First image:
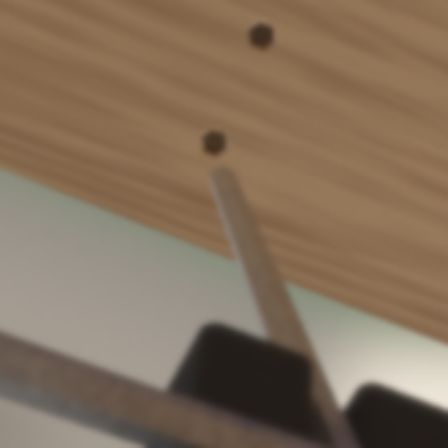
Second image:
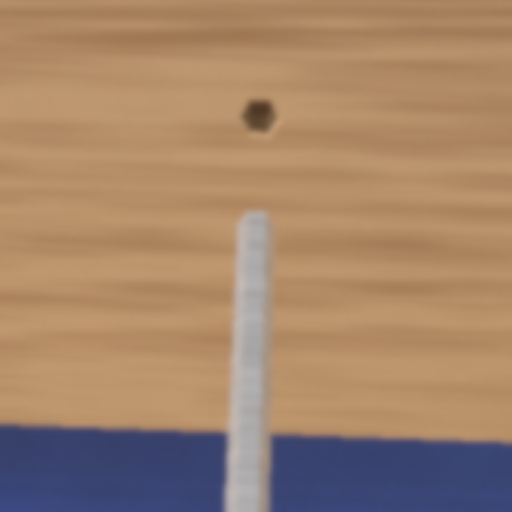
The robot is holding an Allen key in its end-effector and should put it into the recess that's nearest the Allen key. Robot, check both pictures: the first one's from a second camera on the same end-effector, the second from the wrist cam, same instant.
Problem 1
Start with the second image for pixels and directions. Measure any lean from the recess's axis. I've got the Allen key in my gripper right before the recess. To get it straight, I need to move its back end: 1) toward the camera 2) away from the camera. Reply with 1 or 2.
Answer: 1
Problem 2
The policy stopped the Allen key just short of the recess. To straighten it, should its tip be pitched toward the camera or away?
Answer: Its tip should be pitched away from the camera.
